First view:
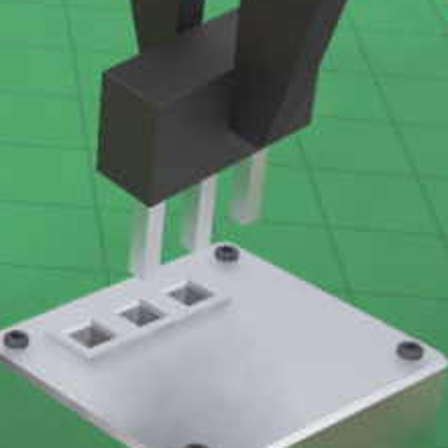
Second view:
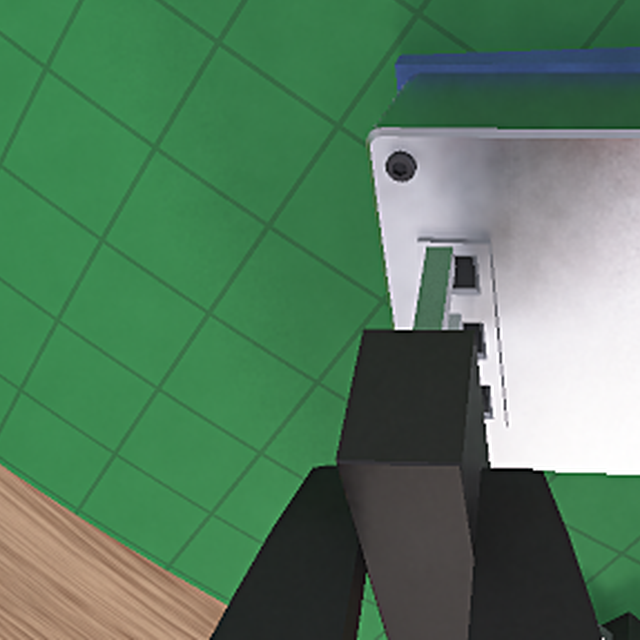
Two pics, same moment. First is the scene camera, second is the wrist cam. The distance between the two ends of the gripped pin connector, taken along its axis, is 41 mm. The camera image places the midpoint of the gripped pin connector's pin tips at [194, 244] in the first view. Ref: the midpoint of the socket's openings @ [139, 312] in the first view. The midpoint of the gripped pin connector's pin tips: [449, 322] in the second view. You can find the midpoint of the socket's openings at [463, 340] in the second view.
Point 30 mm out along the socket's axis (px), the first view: [156, 159]
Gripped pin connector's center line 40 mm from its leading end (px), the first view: [214, 54]
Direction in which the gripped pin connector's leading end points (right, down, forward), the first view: [0.04, 0.78, 0.63]
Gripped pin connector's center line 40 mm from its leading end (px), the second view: [421, 554]
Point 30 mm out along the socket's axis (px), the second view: [416, 467]
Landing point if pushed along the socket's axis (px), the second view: [464, 282]
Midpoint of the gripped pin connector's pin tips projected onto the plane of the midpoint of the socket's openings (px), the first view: [188, 297]
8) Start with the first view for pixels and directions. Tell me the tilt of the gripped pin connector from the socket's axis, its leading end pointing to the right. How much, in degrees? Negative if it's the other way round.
1
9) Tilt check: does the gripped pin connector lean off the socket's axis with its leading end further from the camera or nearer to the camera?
Further
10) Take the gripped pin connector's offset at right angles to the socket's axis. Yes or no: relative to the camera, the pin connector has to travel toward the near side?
Yes
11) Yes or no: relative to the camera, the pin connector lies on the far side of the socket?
Yes
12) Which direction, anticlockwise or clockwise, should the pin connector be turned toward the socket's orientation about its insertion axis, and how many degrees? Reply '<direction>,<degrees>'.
anticlockwise,2
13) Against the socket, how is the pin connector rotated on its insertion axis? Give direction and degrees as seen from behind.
Clockwise 2°
